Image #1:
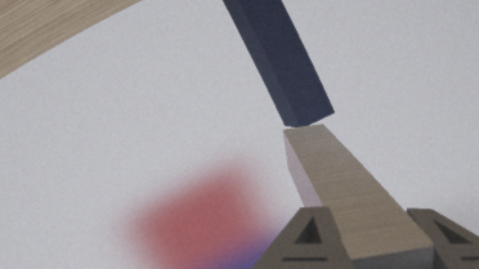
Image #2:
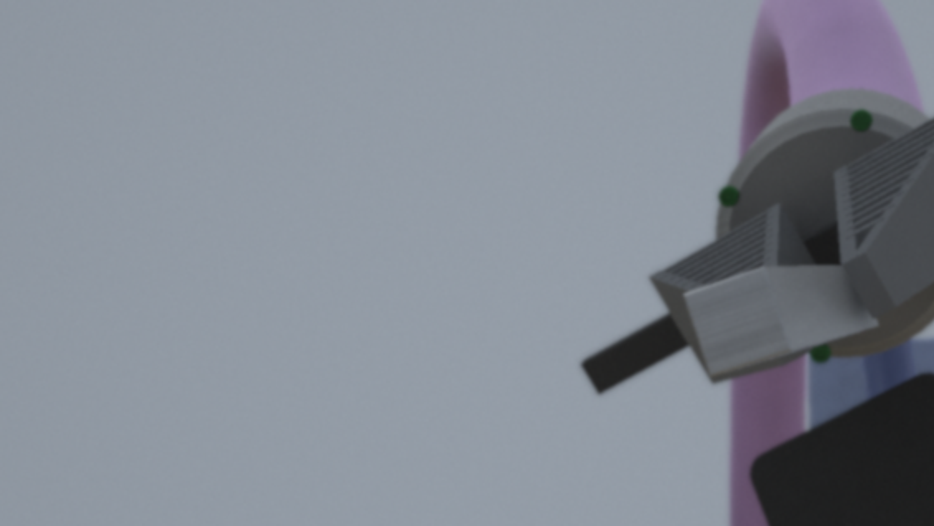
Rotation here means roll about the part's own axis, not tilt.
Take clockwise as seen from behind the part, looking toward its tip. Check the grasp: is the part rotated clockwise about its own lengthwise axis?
no
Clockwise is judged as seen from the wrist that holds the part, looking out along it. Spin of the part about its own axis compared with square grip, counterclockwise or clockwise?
counterclockwise
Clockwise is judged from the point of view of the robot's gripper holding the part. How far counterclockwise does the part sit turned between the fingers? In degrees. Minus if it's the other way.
10
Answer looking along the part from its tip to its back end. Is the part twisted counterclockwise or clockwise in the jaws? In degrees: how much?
clockwise, 10 degrees
